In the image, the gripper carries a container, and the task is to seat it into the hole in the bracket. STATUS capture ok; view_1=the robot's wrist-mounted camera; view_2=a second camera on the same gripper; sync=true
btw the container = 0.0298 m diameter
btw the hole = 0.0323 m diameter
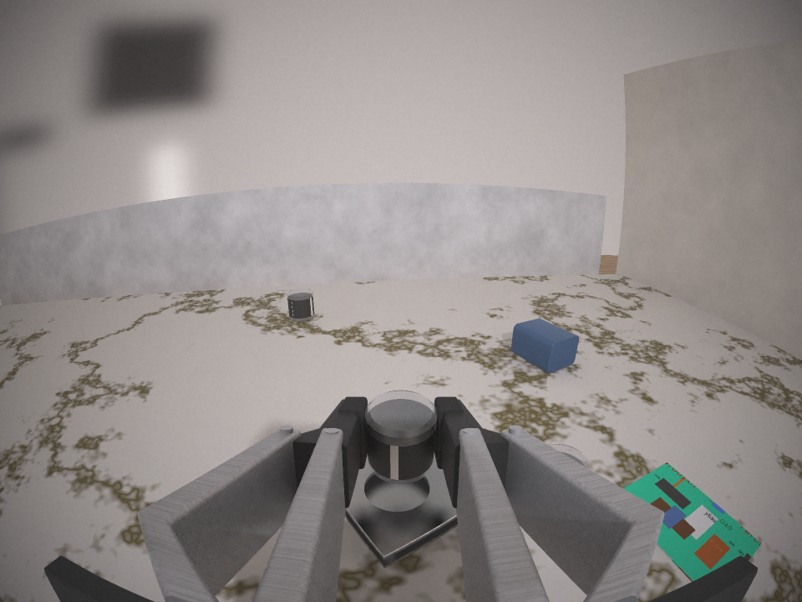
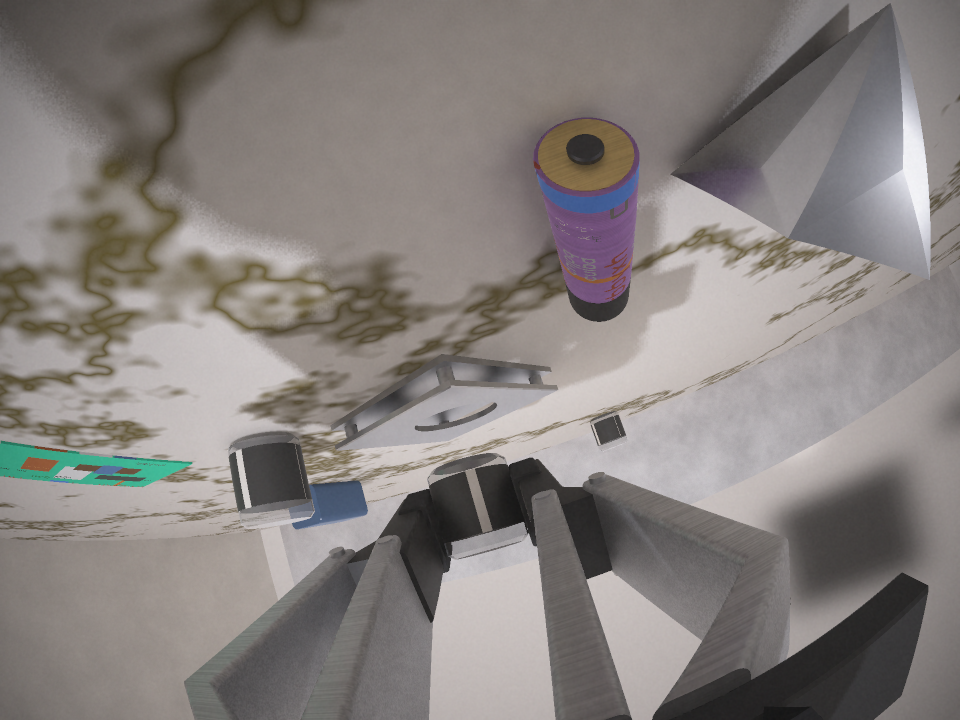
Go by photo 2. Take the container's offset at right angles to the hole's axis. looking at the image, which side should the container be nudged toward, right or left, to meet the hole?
right
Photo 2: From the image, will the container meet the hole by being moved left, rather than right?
No
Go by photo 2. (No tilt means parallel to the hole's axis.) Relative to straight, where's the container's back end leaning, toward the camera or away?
It's leaning toward the camera.
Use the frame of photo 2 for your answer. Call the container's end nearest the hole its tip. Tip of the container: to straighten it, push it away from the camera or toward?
Toward
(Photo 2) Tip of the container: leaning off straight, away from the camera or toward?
Away
